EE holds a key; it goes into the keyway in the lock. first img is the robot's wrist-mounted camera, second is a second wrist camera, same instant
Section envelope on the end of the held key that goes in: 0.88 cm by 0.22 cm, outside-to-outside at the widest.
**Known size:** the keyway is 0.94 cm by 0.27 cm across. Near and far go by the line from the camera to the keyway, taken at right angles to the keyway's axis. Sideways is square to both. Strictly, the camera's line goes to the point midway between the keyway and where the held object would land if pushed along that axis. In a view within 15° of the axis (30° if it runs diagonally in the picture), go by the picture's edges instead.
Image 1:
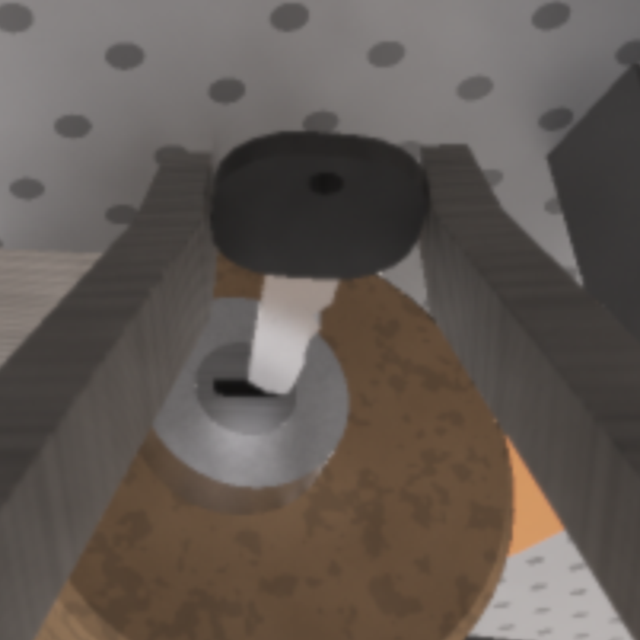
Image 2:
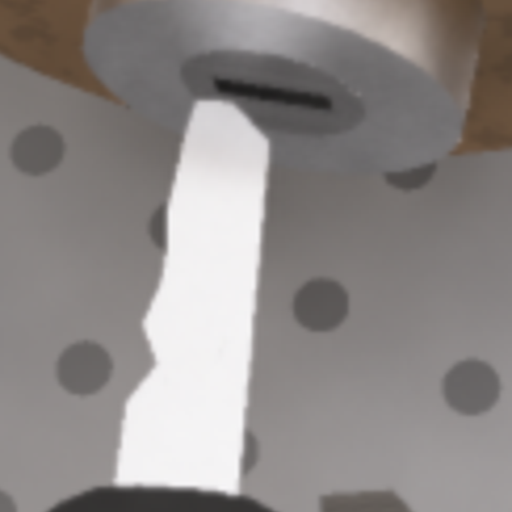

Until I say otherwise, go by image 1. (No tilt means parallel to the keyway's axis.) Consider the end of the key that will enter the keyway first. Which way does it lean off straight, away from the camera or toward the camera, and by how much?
Away from the camera, 5°

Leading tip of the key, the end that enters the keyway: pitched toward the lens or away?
Away

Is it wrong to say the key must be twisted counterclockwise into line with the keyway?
No

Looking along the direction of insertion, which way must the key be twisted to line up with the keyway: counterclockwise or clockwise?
counterclockwise

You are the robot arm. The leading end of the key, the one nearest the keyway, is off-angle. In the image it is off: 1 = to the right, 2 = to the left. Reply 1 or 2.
1

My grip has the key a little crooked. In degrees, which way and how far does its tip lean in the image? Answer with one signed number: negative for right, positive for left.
-7°

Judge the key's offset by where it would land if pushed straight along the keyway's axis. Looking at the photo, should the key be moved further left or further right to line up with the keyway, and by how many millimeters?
Further left, 4.0 mm

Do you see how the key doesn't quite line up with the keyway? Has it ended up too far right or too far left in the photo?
It's ended up too far right.

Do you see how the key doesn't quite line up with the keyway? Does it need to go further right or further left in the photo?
It needs to go further left.
